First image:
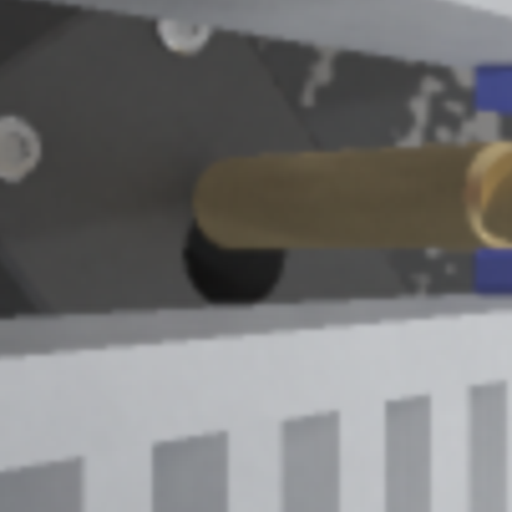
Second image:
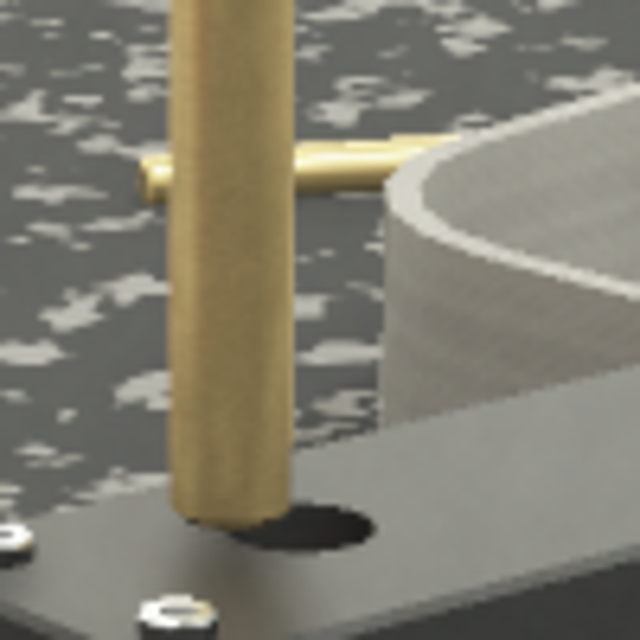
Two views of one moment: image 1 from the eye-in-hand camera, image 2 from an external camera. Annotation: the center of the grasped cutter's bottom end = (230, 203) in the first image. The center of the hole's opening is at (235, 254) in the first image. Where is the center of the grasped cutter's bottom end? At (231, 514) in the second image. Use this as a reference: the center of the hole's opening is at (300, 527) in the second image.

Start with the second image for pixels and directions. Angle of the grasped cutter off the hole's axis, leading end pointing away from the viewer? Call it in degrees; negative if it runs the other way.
0
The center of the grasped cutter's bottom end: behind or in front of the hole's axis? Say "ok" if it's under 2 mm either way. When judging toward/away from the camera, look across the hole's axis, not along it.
ok
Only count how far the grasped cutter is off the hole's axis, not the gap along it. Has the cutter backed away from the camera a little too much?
No
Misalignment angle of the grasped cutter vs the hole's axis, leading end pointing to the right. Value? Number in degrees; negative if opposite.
1
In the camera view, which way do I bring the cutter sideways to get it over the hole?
To the right
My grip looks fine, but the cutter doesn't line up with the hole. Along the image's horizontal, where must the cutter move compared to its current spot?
To the right of it.
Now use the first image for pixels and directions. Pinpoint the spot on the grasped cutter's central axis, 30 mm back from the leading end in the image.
(431, 197)
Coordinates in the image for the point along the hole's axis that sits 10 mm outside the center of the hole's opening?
(295, 256)
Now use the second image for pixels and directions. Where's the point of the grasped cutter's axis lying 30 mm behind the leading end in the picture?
(232, 68)
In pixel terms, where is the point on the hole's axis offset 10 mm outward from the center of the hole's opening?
(302, 381)
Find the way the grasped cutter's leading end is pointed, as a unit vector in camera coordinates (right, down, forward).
[0.01, 0.93, 0.36]
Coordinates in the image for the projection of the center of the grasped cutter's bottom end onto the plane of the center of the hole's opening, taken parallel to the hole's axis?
(231, 534)
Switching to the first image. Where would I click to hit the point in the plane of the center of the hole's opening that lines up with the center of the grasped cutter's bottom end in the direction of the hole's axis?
(223, 203)
